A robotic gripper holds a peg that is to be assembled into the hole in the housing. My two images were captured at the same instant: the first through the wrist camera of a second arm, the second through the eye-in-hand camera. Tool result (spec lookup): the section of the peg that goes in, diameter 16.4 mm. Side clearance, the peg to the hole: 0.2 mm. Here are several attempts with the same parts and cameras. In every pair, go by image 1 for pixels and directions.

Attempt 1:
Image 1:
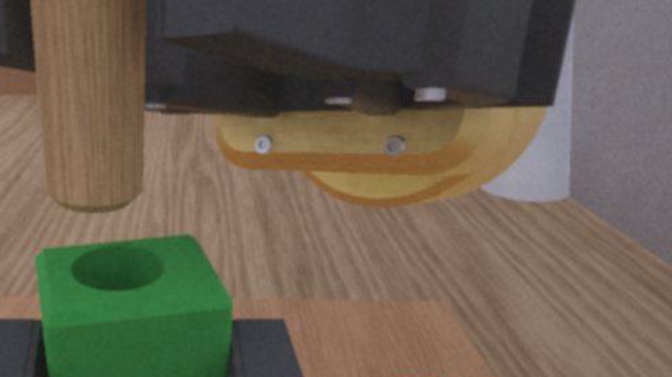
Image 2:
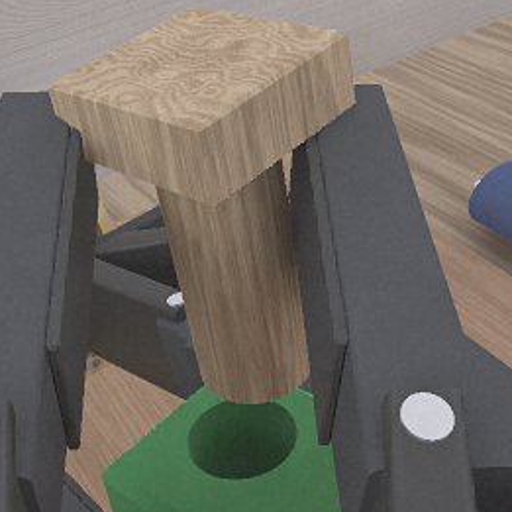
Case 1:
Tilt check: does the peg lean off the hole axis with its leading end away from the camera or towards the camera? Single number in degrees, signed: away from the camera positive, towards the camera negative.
-1
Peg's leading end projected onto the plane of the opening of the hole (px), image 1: [98, 261]

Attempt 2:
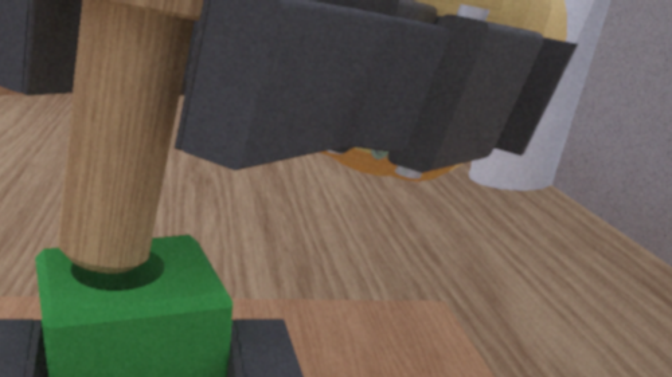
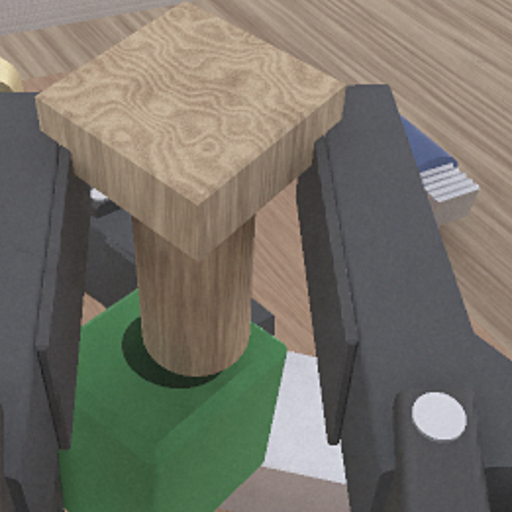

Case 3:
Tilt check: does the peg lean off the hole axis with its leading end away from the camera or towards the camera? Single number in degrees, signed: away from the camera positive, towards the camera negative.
-3
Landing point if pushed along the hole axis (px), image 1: [102, 264]
